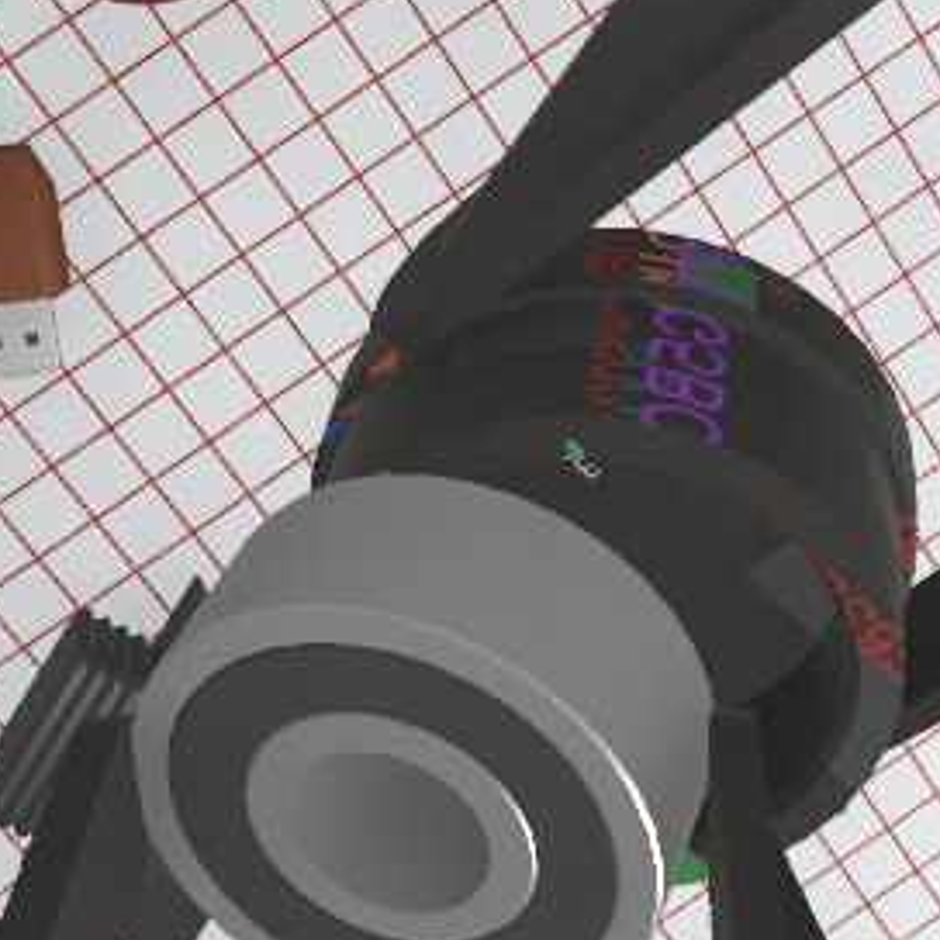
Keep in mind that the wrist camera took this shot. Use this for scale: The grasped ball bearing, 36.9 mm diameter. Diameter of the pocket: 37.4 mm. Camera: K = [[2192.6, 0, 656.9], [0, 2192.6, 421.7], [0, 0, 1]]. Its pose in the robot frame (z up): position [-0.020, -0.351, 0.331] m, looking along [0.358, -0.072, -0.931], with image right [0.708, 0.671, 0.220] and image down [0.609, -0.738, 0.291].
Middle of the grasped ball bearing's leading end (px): (462, 692)
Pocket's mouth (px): (593, 672)
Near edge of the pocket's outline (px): (632, 469)
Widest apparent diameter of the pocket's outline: 508 px
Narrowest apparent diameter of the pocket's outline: 385 px
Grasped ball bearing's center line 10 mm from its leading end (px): (412, 787)
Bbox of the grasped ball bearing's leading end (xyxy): [218, 474, 714, 884]
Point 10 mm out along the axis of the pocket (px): (580, 766)
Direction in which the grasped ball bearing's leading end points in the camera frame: [0.26, -0.54, 0.80]
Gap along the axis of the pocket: 6.8 mm
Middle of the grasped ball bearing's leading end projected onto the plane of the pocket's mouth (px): (475, 630)
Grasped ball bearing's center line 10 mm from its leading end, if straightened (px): (441, 792)
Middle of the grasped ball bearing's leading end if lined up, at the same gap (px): (584, 735)
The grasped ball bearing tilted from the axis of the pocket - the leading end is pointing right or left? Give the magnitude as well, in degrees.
11° right
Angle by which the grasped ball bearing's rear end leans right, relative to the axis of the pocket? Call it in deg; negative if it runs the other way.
-11
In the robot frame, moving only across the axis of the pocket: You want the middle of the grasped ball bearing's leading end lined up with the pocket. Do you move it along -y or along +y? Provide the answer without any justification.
+y
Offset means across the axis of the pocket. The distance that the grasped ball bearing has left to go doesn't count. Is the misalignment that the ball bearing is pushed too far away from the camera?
No
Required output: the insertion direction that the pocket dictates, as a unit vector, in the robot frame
[0.00, 0.40, -0.92]
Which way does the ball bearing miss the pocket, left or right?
left
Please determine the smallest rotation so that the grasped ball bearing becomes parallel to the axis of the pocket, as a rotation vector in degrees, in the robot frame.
[-8, 8, 3]
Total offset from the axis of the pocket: 9.3 mm
